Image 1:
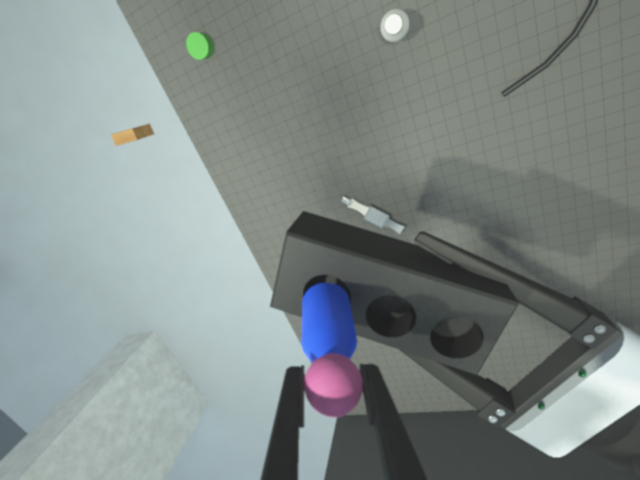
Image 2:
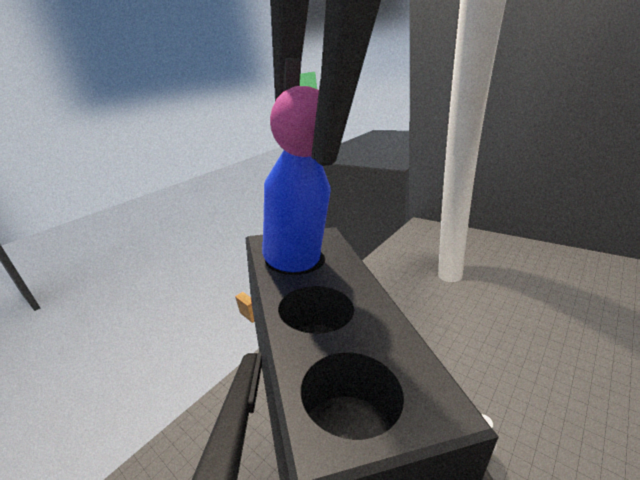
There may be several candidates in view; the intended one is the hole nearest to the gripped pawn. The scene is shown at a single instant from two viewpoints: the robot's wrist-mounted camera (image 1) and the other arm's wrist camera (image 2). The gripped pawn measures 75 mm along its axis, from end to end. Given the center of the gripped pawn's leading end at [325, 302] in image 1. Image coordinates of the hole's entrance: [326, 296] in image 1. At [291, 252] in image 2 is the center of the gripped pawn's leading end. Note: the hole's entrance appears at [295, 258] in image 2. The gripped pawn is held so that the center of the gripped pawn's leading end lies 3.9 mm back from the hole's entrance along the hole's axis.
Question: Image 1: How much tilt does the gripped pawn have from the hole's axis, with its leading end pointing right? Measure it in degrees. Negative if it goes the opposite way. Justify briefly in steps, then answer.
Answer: Leading end at [325, 302]
50 mm back along its center line: [331, 362]
If it were straight, that would be at [306, 361]
The difference has a component of 23.9 px right
At about 2.2 px/mm, that's 23.9 / 2.2 = 10.9 mm
Its tail end leans asin(10.9 / 50) = 13° that way, so its leading end points left
Answer: -13
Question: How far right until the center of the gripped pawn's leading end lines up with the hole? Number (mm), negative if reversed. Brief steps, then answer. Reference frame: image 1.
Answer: Leading end at [325, 302], hole at [326, 296]
Gap along the axis ≈ 3.9 mm
Pushed straight in, it lands at [326, 299]
Its miss has a component of 1.1 px right
Scale that way ≈ 1.67 px/mm
Offset = 1.1 / 1.67 = 0.7 mm
Answer: -0.7
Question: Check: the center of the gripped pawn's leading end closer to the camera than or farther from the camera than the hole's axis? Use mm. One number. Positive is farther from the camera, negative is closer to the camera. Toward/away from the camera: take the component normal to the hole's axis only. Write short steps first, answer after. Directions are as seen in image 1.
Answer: Image 1: leading end at [325, 302], hole at [326, 296]
Image 2: leading end at [291, 252], hole at [295, 258]
Let g be the gap along the axis, d the offset away from image 1's camera, and s the offset to the right in image 1
s ≈ 0.7 mm
In image 1 it looks 3.7 mm out along the axis: 0.54 g + 0.84 d = 3.7
In image 2 it looks 2.9 mm out along the axis: 0.87 g - 0.09 d - 0.48 s = 2.9
Solving: g = 3.9 mm, d = 1.9 mm
Answer: +1.9
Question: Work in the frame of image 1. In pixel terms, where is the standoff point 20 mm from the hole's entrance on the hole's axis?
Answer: [320, 315]
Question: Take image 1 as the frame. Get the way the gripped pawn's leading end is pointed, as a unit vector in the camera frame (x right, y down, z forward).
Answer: [-0.03, -0.38, 0.93]
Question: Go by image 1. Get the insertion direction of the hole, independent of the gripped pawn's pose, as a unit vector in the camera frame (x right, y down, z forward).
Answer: [0.19, -0.36, 0.91]
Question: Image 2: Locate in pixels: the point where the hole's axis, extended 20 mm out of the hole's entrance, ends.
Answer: [294, 220]
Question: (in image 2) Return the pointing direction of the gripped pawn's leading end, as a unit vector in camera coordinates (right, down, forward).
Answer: [-0.12, 0.78, 0.61]
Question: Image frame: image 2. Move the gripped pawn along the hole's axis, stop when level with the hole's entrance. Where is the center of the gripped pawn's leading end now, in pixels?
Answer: [291, 259]
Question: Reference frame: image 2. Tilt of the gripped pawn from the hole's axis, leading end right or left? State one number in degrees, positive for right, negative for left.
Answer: -5
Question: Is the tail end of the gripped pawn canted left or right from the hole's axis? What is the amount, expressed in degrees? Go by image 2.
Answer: right, 5 deg
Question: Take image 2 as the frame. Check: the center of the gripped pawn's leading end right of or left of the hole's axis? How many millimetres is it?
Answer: left, 1.7 mm
